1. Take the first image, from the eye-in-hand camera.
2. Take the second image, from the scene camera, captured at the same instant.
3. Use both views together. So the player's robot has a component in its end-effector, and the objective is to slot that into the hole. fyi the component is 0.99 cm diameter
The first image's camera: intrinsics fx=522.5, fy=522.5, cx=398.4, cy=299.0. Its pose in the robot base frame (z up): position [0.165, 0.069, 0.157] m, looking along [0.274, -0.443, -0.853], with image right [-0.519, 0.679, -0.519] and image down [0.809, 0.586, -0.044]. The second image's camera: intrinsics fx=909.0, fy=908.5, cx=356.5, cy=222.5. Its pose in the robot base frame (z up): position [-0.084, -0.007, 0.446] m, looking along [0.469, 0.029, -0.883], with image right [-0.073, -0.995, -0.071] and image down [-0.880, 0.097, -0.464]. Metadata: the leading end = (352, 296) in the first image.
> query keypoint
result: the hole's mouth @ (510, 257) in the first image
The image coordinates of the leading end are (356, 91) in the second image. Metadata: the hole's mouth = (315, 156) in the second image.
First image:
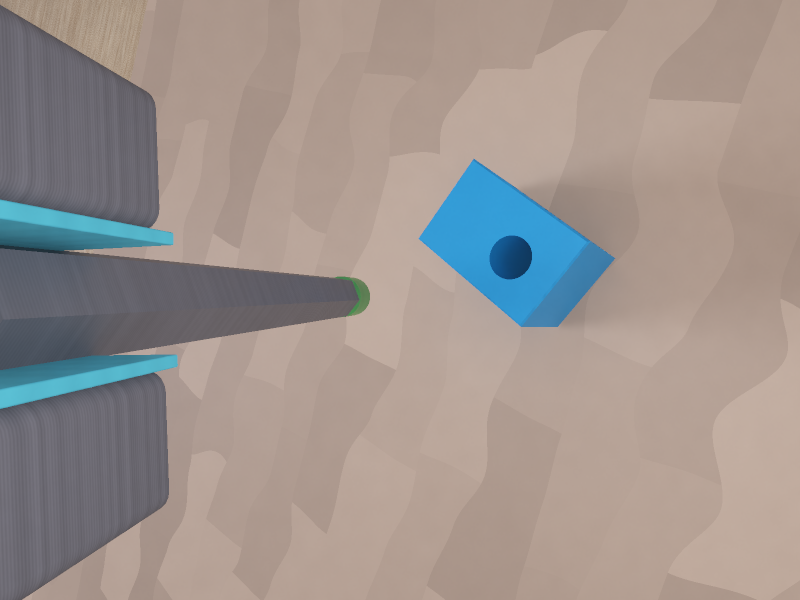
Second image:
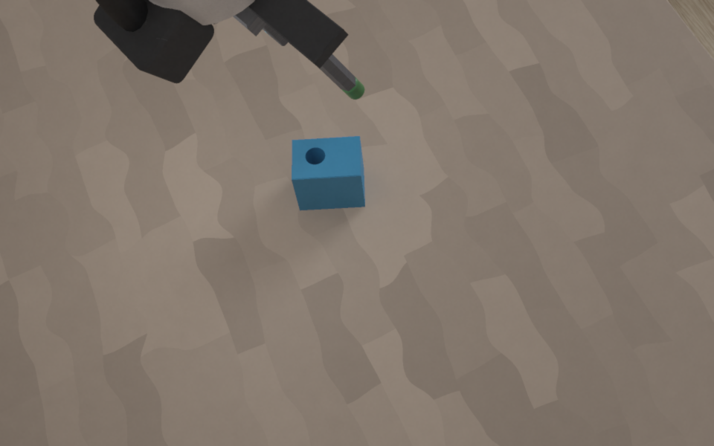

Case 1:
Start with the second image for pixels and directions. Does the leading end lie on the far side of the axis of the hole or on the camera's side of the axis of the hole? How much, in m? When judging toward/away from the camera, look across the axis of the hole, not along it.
Far side, 0.0289 m

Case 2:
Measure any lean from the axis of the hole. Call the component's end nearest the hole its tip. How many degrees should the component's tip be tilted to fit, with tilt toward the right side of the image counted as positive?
-20.1°

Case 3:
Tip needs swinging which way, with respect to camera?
Toward the camera.
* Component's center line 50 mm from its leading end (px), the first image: (277, 298)
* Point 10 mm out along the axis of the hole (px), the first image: (495, 252)
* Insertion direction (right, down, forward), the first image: [0.52, 0.04, 0.85]
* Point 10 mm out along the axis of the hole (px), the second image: (313, 145)
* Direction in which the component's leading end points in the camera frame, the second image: [0.38, 0.24, 0.89]
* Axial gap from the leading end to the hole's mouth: 0.0116 m
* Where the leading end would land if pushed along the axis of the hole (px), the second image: (358, 104)
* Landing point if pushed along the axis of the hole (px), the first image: (377, 298)
